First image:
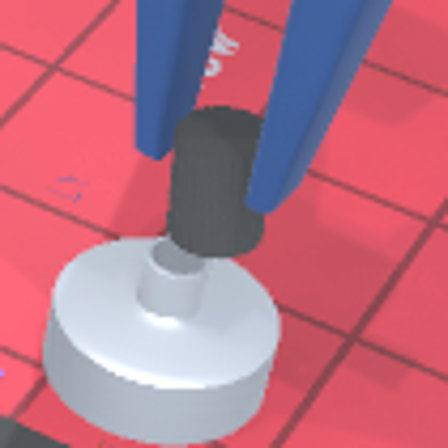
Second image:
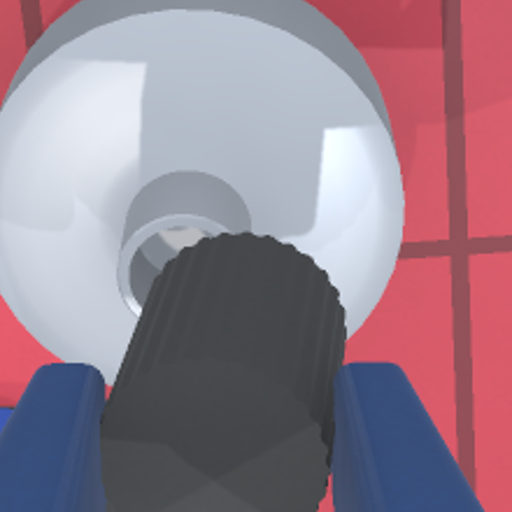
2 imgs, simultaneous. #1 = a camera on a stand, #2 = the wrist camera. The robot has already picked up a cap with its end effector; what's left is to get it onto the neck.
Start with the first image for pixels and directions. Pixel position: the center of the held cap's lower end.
(214, 230)

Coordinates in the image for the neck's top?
(178, 255)

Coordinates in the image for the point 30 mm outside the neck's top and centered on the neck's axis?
(203, 145)

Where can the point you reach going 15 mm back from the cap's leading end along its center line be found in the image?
(220, 172)

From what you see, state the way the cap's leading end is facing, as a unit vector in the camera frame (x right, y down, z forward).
[0.01, 0.82, 0.58]

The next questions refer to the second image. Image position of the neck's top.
(184, 277)

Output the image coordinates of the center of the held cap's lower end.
(245, 324)

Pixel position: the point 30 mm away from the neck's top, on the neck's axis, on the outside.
(169, 431)

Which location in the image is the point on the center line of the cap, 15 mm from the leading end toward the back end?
(225, 402)

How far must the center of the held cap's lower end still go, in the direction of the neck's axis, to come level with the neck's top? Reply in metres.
0.011 m

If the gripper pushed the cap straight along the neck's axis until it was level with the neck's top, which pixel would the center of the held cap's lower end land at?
(245, 276)

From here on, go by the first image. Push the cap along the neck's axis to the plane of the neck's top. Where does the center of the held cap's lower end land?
(205, 268)

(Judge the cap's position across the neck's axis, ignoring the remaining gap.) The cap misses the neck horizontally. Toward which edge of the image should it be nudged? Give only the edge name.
left

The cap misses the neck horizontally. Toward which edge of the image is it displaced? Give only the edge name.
right

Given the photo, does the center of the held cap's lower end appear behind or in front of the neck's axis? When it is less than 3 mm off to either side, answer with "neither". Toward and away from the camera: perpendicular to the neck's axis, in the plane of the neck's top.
neither

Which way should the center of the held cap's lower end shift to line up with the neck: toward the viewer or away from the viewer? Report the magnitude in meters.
Away, 0.002 m

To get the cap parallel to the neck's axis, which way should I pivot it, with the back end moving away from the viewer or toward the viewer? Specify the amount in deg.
Toward, 3°

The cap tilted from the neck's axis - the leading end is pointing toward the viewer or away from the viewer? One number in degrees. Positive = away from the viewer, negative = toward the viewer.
-3

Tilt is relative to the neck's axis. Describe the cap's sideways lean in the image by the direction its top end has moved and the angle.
Left, 6°

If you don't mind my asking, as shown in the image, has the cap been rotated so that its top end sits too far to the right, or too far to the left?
Its top end sits 6° too far to the left.

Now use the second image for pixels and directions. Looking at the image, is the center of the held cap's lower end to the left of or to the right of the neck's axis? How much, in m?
Right, 0.006 m

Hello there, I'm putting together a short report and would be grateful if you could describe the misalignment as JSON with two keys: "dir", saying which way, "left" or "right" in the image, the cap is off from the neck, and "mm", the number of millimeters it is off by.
{"dir": "right", "mm": 6}
